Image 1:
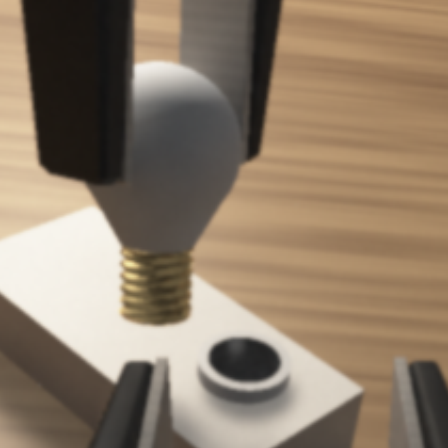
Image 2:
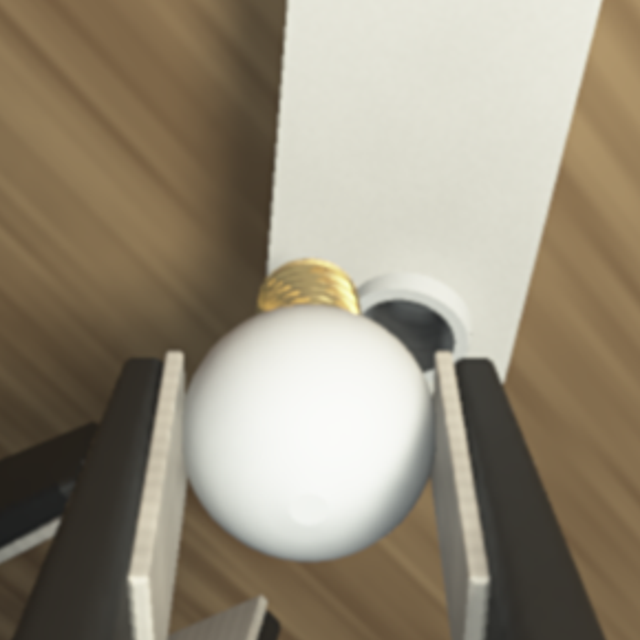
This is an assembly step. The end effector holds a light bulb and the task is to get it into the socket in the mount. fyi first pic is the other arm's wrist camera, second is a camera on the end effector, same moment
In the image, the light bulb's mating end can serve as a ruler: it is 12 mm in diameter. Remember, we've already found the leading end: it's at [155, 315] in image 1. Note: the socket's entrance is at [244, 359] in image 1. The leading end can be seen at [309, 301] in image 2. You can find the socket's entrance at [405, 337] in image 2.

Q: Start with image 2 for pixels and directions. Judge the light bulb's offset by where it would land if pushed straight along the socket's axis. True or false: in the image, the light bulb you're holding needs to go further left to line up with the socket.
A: False
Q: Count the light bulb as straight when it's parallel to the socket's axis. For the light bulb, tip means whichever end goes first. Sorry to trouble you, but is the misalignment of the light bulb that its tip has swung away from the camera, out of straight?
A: Yes
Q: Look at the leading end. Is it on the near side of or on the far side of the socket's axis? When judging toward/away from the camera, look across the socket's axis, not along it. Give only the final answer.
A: Near side
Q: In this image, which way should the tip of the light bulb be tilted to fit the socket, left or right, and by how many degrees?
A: Right, 10 degrees
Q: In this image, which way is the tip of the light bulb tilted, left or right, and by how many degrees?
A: Left, 10 degrees
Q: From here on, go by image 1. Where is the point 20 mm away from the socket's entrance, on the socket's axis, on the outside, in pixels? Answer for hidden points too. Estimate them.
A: [256, 260]
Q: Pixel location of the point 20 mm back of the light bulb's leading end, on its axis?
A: [158, 193]
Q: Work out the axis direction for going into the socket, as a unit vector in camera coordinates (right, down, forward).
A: [-0.11, 0.78, 0.62]
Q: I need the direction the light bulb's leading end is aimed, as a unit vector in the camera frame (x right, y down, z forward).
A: [-0.06, 0.94, 0.34]
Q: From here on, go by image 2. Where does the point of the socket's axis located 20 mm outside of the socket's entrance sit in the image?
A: [375, 455]
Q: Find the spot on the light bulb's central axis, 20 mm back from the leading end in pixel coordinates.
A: [309, 394]
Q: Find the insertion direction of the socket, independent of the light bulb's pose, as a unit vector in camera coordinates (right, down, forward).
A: [0.22, -0.68, 0.70]
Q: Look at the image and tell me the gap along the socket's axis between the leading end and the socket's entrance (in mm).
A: 8.2
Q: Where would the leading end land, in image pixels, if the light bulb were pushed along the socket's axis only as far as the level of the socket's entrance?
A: [323, 256]
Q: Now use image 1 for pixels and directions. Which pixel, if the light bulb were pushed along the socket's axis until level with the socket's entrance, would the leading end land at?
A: [153, 354]
